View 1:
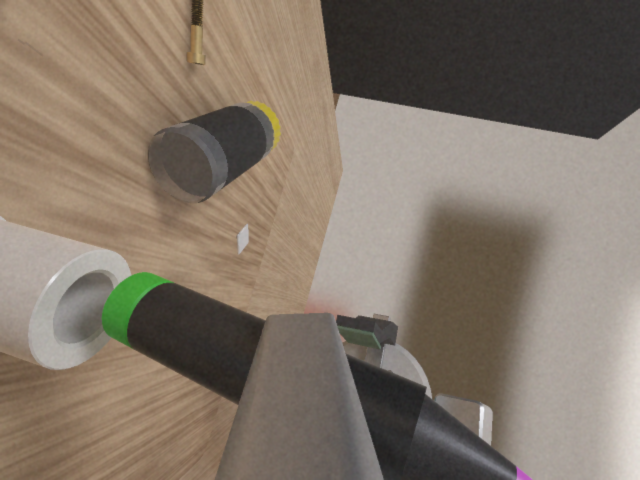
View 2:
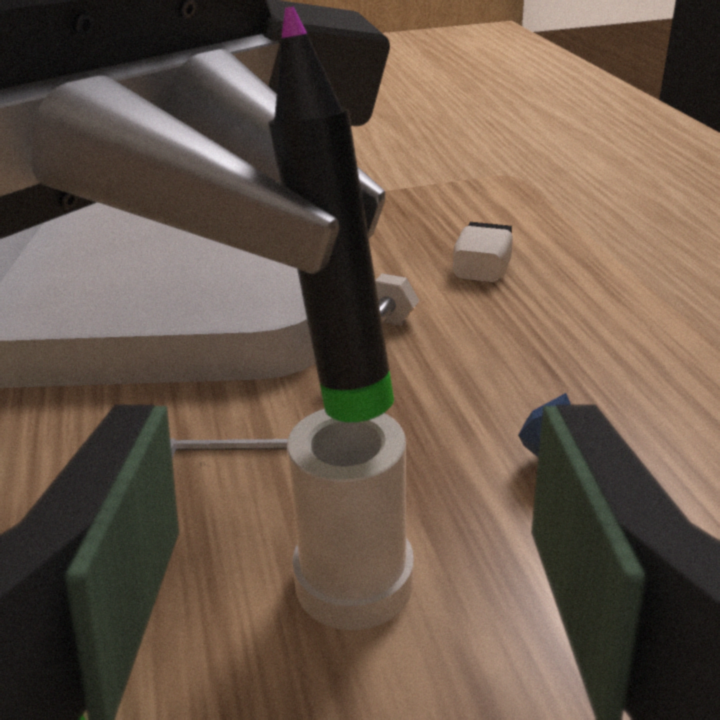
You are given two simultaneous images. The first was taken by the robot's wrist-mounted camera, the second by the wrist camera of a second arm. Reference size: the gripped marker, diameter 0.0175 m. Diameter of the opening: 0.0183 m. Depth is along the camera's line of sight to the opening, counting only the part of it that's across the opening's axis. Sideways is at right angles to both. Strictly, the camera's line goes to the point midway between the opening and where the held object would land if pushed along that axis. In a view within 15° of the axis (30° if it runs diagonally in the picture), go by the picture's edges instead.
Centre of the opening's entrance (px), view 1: [89, 308]
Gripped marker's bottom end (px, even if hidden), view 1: [132, 304]
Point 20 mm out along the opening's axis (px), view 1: [160, 330]
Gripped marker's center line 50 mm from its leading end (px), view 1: [308, 386]
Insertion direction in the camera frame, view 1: [-0.96, -0.24, 0.16]
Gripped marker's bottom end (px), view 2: [360, 407]
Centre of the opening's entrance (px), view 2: [346, 440]
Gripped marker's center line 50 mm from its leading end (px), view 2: [325, 211]
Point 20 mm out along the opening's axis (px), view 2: [342, 376]
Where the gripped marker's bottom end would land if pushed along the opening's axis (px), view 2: [361, 439]
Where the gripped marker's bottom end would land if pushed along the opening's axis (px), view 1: [97, 293]

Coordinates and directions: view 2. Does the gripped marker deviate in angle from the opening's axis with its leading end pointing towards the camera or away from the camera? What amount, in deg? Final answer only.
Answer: Towards, 10 deg

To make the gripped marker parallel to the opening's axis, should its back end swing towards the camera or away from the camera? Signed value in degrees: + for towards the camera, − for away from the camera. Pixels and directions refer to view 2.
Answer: +10

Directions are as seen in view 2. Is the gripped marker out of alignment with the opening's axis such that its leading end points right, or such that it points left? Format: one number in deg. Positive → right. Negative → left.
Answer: +7

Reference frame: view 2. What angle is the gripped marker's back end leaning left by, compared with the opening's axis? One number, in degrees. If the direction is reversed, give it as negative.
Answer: +7

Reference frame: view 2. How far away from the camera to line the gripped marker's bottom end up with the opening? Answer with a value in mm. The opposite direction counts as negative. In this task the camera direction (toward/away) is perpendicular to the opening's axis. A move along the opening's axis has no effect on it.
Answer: 0.0

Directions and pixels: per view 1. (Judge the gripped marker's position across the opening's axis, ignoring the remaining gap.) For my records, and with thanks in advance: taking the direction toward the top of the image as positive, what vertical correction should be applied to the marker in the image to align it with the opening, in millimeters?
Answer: -3.9 mm

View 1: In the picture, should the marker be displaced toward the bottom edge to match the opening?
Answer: Yes

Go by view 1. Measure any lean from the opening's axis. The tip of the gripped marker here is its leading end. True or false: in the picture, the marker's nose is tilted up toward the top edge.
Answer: True

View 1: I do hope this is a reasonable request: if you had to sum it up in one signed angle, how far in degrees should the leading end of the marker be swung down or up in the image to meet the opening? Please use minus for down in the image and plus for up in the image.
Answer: -6°
